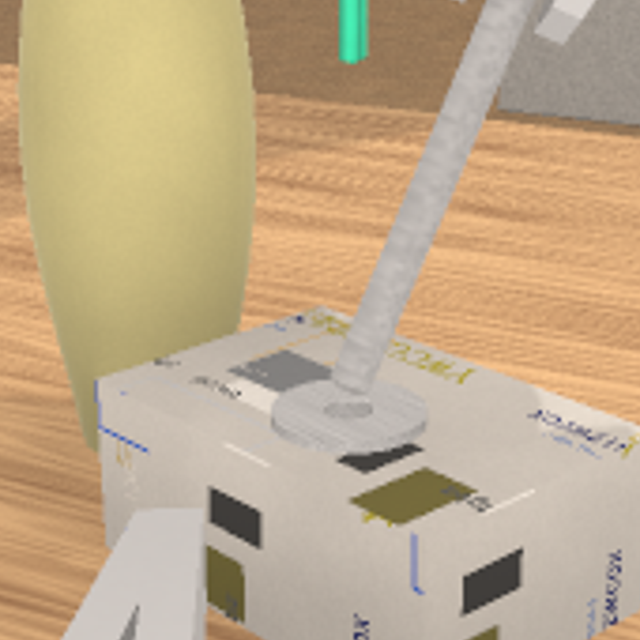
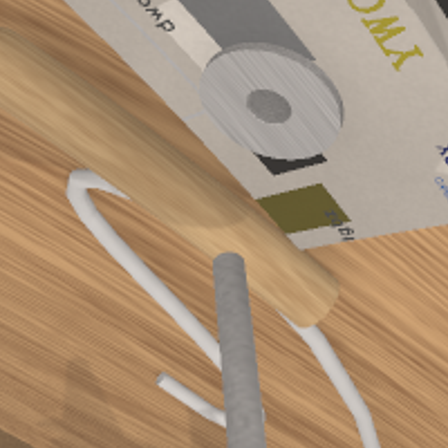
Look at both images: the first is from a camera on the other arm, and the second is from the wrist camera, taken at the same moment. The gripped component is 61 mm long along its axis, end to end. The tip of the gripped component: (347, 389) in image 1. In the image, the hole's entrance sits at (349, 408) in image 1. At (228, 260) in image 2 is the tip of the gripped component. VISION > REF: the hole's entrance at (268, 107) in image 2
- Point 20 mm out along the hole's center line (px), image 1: (349, 262)
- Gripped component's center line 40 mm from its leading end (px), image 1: (484, 62)
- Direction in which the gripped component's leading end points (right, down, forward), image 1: [-0.38, 0.91, 0.18]
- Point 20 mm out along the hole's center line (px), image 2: (220, 210)
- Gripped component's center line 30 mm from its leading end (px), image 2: (244, 419)
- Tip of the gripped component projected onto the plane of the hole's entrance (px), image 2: (253, 202)
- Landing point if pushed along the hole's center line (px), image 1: (346, 484)
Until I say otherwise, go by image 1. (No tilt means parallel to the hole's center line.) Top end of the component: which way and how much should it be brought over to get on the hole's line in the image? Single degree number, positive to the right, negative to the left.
-22°
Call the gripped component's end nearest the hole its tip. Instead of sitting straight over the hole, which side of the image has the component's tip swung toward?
Left
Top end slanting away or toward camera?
away
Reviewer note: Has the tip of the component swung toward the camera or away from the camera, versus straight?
The tip has swung 14° toward the camera.
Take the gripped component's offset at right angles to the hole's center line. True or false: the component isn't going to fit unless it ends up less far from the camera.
False
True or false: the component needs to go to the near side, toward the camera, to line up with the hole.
False
